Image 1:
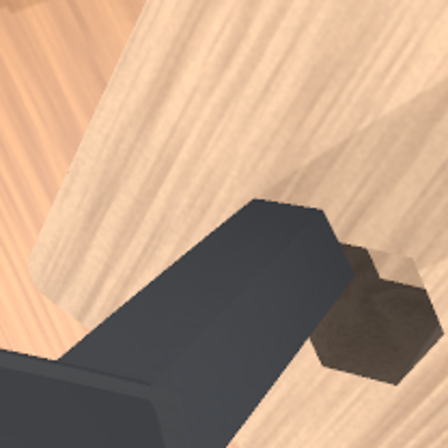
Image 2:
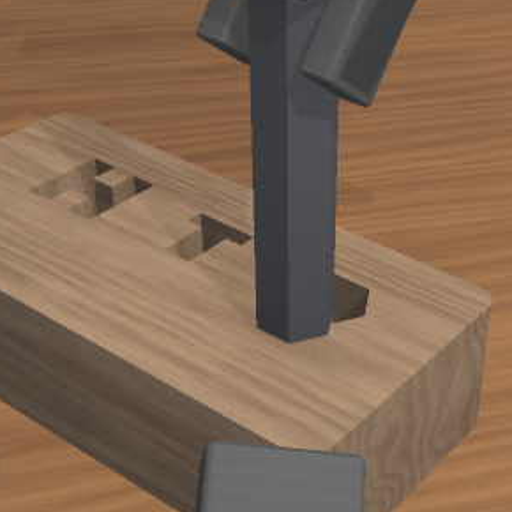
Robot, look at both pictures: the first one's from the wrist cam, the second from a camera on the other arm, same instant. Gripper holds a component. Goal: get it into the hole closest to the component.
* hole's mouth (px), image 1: (365, 314)
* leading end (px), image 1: (286, 261)
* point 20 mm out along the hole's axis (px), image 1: (313, 395)
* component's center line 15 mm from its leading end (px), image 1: (238, 312)
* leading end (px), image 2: (295, 318)
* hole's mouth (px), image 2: (327, 298)
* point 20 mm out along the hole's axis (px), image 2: (329, 213)
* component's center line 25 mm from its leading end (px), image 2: (295, 207)
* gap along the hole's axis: 1.2 mm
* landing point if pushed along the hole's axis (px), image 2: (295, 324)
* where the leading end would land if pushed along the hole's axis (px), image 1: (289, 257)
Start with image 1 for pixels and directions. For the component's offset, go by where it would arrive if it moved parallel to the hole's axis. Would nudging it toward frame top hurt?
Yes
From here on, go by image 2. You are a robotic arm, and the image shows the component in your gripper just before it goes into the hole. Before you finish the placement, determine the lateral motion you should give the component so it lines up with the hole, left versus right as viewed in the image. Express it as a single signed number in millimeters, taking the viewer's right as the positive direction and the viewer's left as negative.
+6.3 mm
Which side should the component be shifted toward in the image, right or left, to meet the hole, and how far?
Right, 6.3 mm
